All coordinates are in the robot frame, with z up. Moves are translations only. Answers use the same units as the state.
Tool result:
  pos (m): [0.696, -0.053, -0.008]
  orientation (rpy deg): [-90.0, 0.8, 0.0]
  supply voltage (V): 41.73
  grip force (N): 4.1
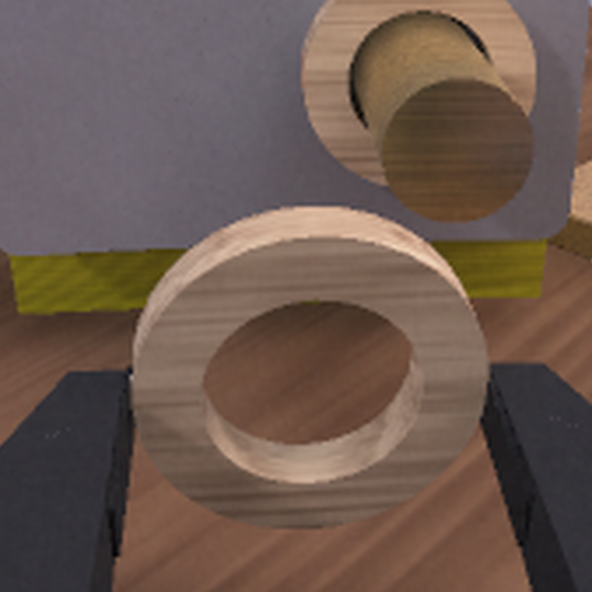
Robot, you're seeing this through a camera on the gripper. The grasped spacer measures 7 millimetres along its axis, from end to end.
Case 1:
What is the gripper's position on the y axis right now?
-0.053
